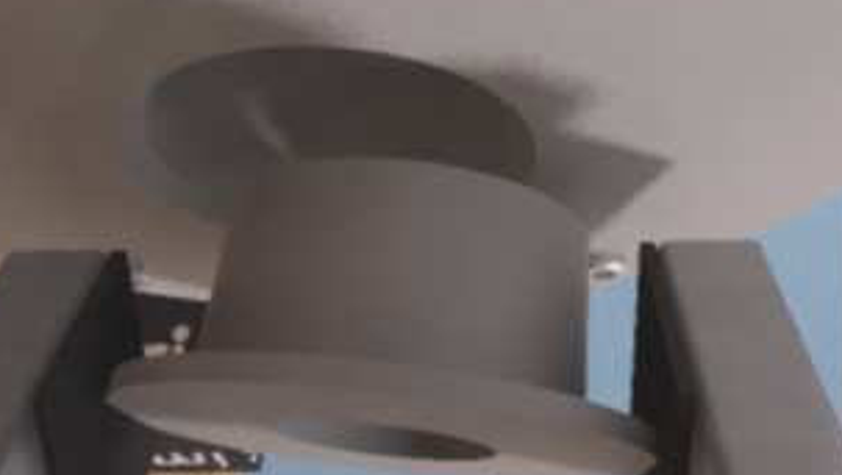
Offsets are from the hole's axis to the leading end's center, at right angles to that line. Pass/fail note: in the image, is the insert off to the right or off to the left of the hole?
Off to the right

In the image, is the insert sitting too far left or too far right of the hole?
Right

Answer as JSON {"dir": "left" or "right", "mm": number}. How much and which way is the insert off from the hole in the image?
{"dir": "right", "mm": 8.6}

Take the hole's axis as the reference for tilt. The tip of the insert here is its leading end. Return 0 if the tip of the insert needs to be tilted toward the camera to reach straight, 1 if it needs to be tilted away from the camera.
1

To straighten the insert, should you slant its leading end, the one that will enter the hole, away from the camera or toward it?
away

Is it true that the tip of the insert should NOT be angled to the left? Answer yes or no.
no

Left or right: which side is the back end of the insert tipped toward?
Left

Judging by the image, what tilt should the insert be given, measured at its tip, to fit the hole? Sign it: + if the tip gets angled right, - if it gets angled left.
-5°

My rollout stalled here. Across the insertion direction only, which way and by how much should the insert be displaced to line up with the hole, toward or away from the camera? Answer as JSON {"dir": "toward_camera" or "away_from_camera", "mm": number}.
{"dir": "toward_camera", "mm": 7.6}

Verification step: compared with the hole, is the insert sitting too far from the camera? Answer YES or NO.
YES
